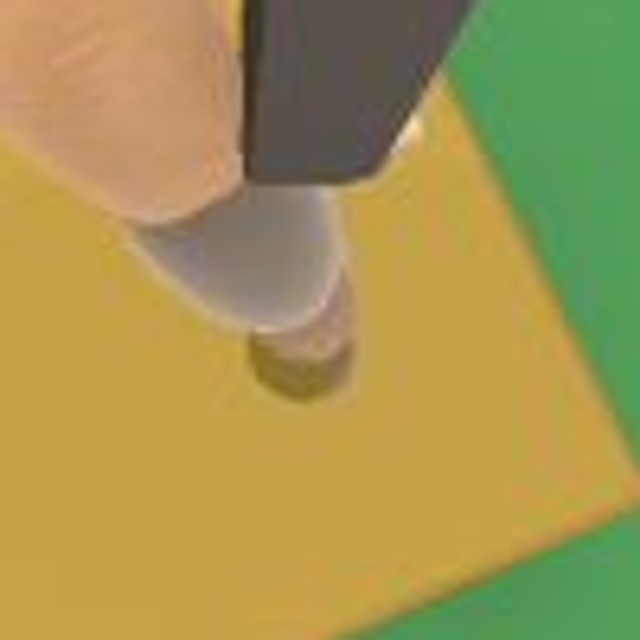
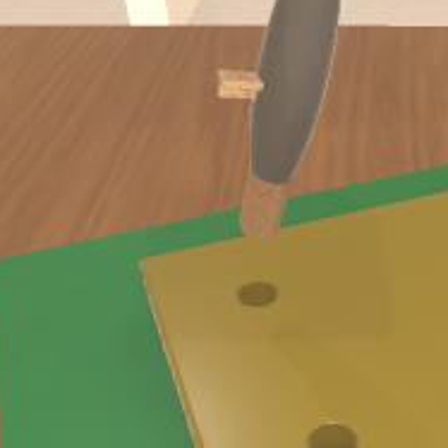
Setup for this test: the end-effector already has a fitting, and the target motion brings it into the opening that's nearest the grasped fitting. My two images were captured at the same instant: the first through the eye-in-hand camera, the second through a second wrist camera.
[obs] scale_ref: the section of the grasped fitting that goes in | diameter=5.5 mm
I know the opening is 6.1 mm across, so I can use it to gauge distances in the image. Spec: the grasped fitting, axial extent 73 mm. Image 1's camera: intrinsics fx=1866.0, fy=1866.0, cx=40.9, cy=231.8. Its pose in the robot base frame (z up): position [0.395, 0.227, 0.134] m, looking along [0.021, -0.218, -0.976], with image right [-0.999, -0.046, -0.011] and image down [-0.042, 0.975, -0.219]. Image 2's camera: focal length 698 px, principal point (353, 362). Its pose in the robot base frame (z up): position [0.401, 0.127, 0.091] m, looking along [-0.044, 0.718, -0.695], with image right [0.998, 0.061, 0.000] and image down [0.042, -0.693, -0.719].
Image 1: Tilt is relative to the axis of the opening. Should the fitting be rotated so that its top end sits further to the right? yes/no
yes
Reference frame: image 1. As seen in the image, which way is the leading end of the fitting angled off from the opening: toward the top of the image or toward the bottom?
bottom
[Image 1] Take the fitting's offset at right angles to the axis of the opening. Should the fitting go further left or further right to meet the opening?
right
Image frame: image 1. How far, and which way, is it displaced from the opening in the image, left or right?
1.2 mm left
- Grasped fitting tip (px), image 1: (306, 312)
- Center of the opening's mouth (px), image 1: (301, 346)
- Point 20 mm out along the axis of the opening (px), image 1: (353, 280)
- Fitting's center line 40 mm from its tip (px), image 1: (118, 60)
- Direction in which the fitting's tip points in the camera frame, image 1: [0.28, 0.24, 0.93]
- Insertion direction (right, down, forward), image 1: [0.01, 0.22, 0.98]
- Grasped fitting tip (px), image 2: (258, 227)
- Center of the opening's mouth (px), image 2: (258, 293)
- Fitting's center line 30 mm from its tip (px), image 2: (308, 6)
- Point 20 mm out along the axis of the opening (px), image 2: (243, 171)
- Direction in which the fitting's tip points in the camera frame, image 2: [-0.27, 0.66, 0.70]
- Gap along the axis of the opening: 11.5 mm
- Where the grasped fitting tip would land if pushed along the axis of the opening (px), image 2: (265, 293)
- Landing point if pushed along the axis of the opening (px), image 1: (281, 347)
